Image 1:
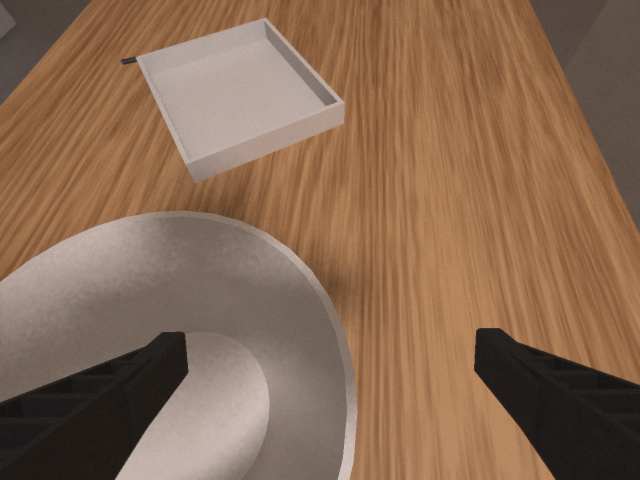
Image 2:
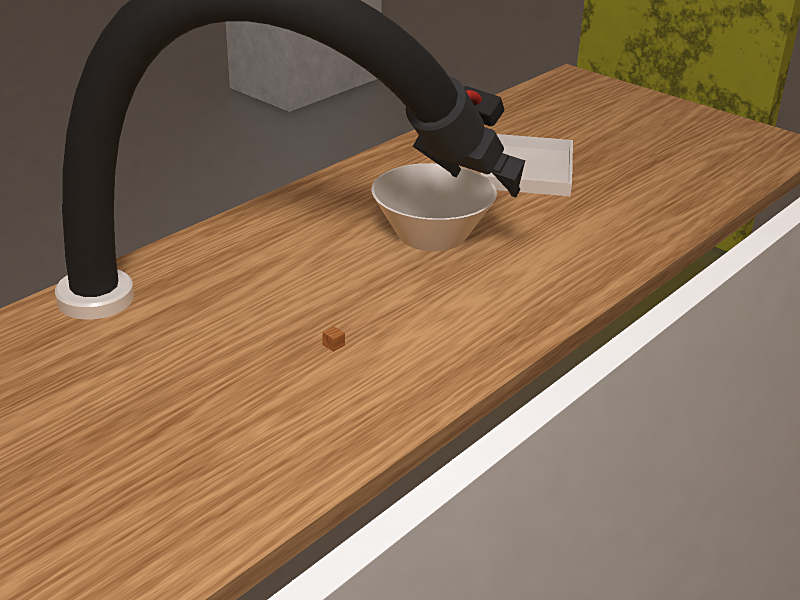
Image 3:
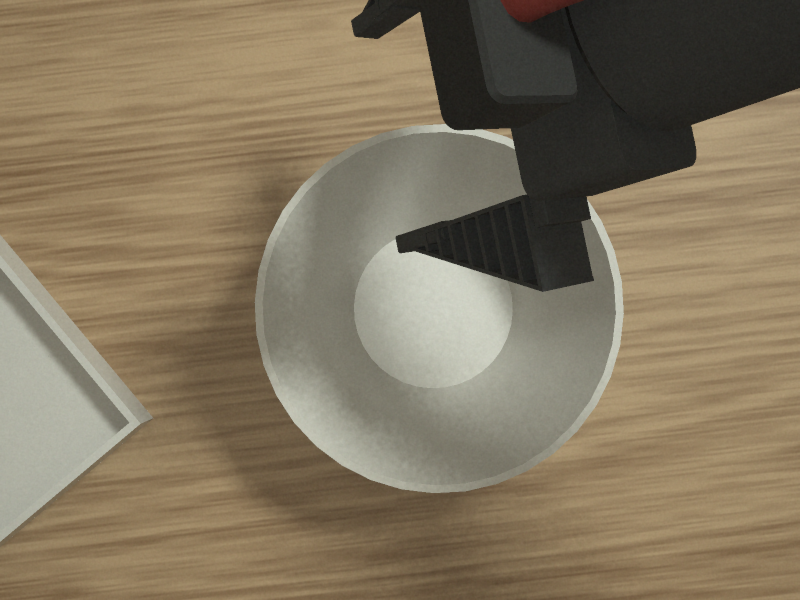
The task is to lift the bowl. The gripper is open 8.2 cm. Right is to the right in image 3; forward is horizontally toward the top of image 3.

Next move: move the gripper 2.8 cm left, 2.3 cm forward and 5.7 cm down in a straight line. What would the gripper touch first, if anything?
The bowl
